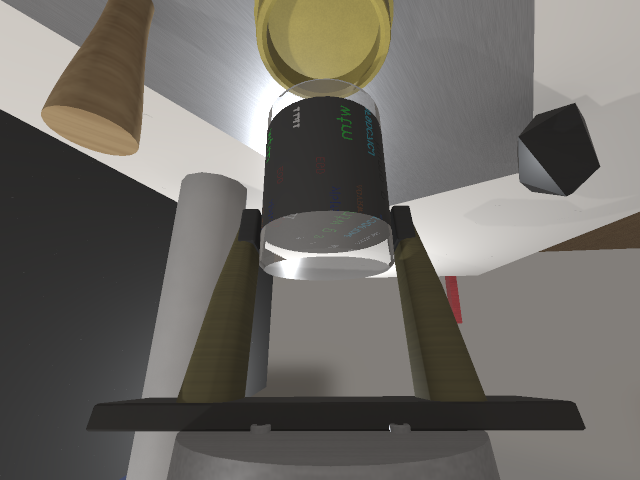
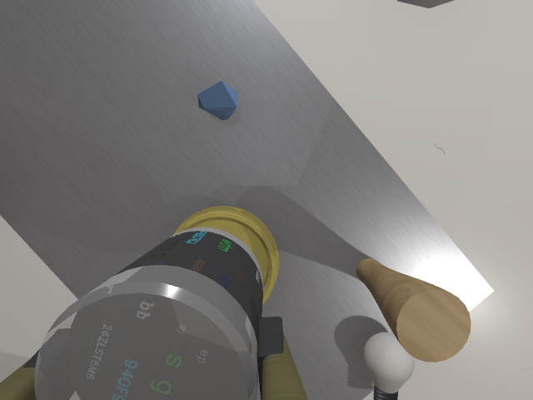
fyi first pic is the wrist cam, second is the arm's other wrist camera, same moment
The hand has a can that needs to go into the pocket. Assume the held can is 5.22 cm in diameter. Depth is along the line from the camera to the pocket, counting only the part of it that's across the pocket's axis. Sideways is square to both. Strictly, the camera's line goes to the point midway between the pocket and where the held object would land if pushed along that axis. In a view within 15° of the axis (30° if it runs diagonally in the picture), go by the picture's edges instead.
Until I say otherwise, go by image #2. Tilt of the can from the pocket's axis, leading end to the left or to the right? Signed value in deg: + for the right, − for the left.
0.2

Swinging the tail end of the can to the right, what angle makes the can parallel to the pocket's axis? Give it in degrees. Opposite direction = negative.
0.2

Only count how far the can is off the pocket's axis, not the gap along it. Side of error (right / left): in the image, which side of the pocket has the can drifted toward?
Left

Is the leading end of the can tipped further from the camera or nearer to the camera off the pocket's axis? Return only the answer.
nearer

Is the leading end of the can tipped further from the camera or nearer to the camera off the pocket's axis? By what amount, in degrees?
2.5° nearer

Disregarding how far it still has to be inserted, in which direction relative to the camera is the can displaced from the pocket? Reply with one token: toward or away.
toward

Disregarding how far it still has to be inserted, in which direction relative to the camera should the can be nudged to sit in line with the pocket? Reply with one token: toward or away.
away
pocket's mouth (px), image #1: (323, 49)
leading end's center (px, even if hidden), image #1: (323, 125)
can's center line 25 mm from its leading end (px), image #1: (324, 170)
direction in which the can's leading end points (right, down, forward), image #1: [-0.01, -0.95, 0.31]
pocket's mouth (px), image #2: (219, 269)
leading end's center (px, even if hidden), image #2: (205, 283)
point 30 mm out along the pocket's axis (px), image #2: (211, 286)
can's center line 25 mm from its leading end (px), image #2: (191, 308)
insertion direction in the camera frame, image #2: [-0.01, -0.06, 1.00]
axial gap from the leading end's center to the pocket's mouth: 41.4 mm
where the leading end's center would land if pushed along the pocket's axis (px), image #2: (218, 260)
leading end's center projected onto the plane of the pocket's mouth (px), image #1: (324, 58)

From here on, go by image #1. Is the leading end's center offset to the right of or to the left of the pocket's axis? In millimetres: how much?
0.6 mm right
